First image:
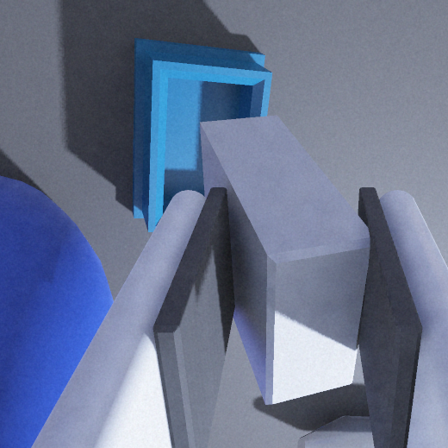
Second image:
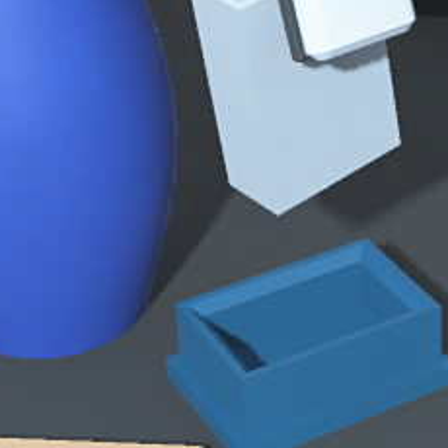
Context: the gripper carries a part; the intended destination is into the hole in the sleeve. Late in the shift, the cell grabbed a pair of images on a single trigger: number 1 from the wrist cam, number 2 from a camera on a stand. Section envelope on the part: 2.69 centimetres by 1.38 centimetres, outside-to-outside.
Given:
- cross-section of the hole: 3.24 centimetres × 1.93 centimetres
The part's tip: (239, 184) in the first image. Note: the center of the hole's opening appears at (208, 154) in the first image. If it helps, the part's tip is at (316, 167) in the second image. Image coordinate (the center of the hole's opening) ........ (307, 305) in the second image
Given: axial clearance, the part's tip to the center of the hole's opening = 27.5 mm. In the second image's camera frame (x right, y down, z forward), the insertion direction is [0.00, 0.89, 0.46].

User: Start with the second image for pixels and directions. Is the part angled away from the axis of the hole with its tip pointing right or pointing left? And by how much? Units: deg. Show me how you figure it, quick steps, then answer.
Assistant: Tip at (316, 167)
20 mm back along its center line: (299, 70)
If it were straight, that would be at (312, 65)
The difference has a component of 12.8 px left
At about 5.98 px/mm, that's 12.8 / 5.98 = 2.1 mm
Its rear end leans asin(2.1 / 20) = 6° that way, so its tip points right
Final answer: 6° right

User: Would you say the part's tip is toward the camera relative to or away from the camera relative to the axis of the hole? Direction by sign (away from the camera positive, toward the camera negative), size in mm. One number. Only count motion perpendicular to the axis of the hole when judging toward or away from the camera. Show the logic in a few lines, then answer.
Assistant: The second image: tip at (316, 167), hole at (307, 305)
The first image: tip at (239, 184), hole at (208, 154)
Let g be the gap along the axis, d the offset away from the second image's camera, and s the offset to the right in the second image
s ≈ 2.5 mm
In the second image it looks 23.4 mm out along the axis: 0.82 g + 0.58 d = 23.4
In the first image it looks 7.8 mm out along the axis: 0.37 g - 0.84 d - 0.39 s = 7.8
Solving: g = 27.4 mm, d = 1.6 mm
Final answer: 1.6

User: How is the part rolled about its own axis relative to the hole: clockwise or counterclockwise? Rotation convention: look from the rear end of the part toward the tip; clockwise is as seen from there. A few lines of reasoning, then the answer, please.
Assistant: Across its tip, its midline runs from (258, 201) to (372, 135)
Matched to the hole, that would run from (251, 196) to (378, 140)
So it's rolled about 9° counterclockwise
Final answer: counterclockwise

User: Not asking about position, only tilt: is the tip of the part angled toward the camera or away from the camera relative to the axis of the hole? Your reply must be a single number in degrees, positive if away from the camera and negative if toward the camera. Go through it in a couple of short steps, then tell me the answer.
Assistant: Tip at (316, 167)
20 mm back along its center line: (299, 70)
If it were straight, that would be at (312, 65)
The difference has a component of 3.2 px toward the camera
At about 2.8 px/mm, that's 3.2 / 2.8 = 1.1 mm
Its rear end leans asin(1.1 / 20) = 3° that way, so its tip points away from the camera
Final answer: 3

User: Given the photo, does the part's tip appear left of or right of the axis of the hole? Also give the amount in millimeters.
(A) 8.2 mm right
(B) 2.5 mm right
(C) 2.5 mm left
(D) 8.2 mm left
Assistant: B

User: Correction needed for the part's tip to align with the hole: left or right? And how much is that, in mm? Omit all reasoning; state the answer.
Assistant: 2.5 mm left

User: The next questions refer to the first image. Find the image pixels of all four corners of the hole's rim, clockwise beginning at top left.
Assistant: (169, 79), (255, 87), (241, 217), (163, 218)

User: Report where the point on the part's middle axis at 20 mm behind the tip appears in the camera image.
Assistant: (270, 243)

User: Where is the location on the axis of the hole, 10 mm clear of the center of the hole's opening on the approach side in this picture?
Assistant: (218, 169)

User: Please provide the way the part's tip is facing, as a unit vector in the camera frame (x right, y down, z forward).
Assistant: [-0.34, -0.57, 0.75]

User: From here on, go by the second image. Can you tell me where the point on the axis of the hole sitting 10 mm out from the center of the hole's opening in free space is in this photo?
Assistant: (305, 258)

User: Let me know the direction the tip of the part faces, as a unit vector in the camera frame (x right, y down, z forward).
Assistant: [0.11, 0.85, 0.51]

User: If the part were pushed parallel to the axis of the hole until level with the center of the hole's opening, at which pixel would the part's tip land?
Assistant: (321, 299)

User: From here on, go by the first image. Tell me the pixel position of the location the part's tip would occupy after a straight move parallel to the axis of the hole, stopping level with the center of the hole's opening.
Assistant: (208, 142)

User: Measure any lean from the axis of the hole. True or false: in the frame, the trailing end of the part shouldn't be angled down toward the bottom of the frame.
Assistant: True

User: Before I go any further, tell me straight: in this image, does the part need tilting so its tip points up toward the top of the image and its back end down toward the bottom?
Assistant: No
